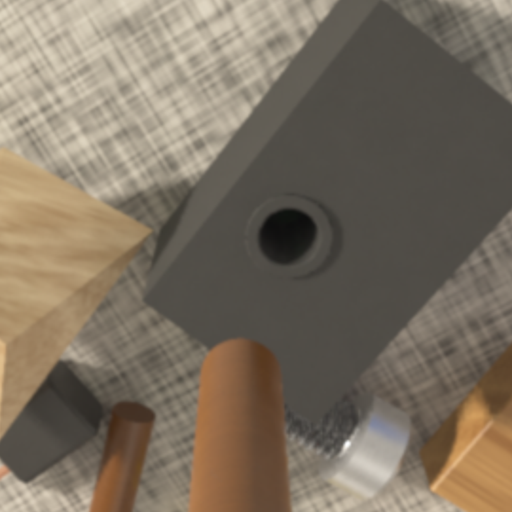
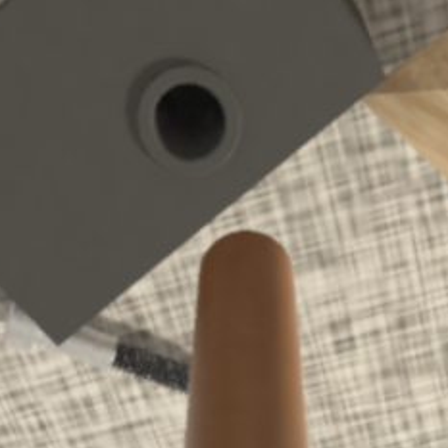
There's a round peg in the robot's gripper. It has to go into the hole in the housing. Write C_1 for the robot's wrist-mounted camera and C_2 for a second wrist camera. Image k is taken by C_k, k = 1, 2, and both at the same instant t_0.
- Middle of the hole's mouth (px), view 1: (289, 237)
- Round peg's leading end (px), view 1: (240, 375)
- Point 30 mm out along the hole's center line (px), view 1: (294, 277)
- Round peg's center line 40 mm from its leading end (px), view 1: (240, 488)
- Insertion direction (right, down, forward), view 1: [0.08, -0.36, 0.93]
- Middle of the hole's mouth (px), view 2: (188, 122)
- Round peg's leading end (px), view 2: (246, 277)
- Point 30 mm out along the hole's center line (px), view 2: (182, 168)
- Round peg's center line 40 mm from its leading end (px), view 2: (246, 403)
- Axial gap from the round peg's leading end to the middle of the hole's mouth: 79 mm
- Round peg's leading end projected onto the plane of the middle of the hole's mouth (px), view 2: (246, 127)
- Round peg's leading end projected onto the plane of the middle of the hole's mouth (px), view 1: (241, 244)
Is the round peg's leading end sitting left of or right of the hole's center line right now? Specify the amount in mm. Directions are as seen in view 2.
Right, 12 mm
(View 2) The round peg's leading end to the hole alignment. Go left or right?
Left
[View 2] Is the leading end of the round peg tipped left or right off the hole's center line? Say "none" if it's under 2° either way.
none
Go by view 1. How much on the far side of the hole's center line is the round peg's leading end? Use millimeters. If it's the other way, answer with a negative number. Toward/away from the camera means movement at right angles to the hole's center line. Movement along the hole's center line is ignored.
+1
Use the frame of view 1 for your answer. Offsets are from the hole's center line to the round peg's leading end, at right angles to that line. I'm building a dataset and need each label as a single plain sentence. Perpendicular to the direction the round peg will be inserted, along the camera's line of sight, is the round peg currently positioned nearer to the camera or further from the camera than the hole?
It is positioned further from the camera.
